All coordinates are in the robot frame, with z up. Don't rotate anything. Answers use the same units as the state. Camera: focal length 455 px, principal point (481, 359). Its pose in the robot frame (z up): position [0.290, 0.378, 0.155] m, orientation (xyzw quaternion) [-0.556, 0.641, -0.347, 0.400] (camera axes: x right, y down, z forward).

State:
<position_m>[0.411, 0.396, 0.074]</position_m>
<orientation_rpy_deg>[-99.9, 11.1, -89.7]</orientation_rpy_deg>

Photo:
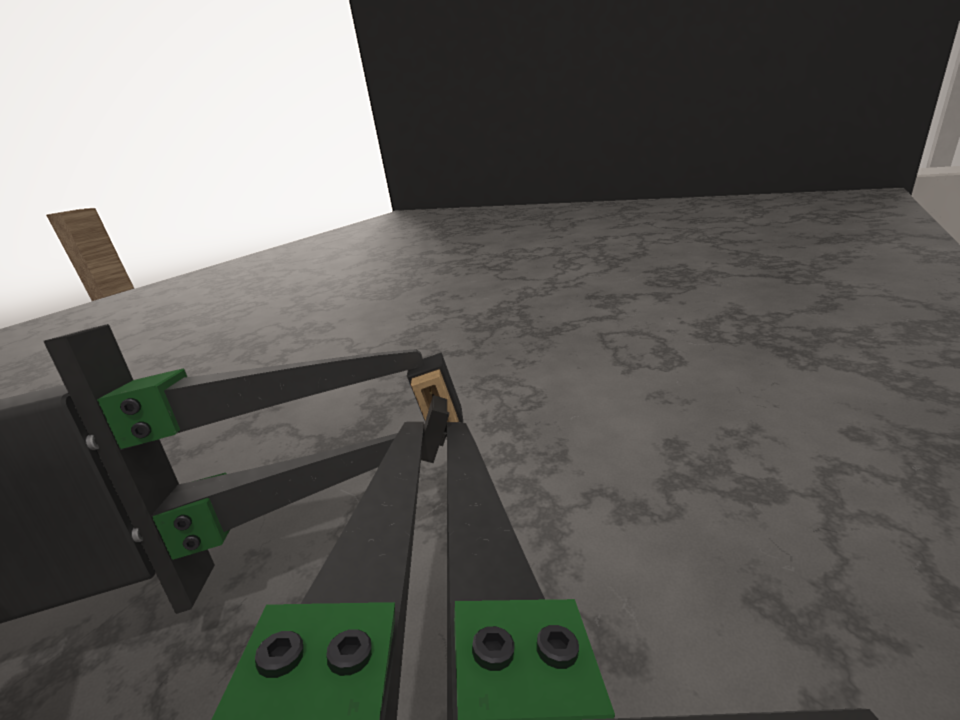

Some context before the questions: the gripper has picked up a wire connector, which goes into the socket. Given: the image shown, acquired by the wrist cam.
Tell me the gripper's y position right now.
0.396 m

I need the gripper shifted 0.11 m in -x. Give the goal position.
[0.301, 0.396, 0.074]

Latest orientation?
[-99.9, 11.1, -89.7]

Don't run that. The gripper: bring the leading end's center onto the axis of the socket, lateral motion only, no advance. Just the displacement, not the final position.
[0.000, -0.001, 0.002]
